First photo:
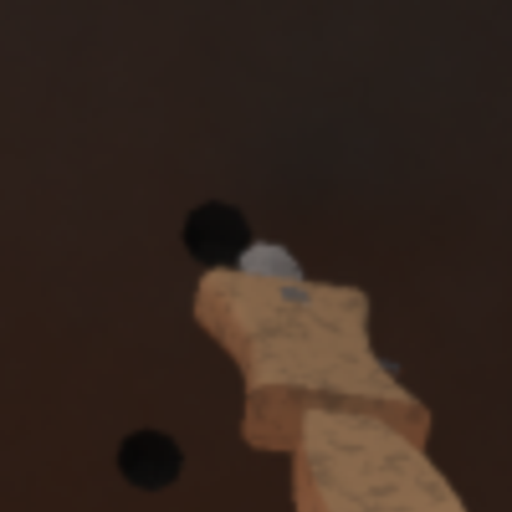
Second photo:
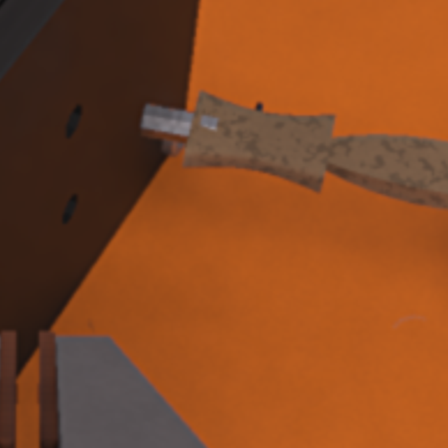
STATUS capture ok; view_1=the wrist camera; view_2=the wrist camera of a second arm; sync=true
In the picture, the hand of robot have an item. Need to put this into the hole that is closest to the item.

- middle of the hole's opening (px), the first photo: (216, 235)
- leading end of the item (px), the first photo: (264, 272)
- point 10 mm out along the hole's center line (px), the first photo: (202, 281)
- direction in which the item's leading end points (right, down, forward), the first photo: [-0.26, -0.53, 0.80]
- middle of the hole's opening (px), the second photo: (73, 121)
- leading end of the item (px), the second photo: (143, 119)
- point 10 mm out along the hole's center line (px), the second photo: (146, 150)
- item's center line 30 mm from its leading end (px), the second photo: (389, 164)
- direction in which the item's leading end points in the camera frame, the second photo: [-0.97, -0.20, 0.13]
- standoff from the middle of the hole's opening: 7.8 mm
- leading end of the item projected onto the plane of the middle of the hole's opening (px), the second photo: (87, 97)
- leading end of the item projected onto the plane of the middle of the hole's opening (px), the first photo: (273, 236)
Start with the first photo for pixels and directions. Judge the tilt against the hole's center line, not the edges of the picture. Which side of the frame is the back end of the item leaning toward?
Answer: Right
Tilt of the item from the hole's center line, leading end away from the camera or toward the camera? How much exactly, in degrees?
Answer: toward, 1°
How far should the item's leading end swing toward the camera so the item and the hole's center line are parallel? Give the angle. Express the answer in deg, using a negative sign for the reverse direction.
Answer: -1
